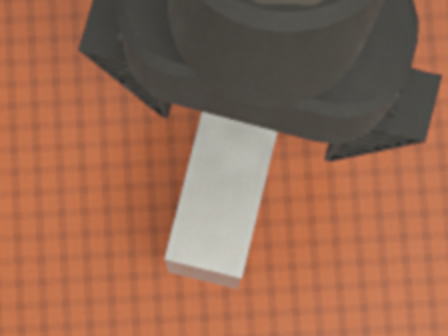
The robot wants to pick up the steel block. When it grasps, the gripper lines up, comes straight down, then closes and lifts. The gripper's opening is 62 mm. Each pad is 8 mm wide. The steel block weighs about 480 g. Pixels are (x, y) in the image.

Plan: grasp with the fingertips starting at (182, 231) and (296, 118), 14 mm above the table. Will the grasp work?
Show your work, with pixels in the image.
Way in: a finger hits the steel block at (173, 225).
Answer: No
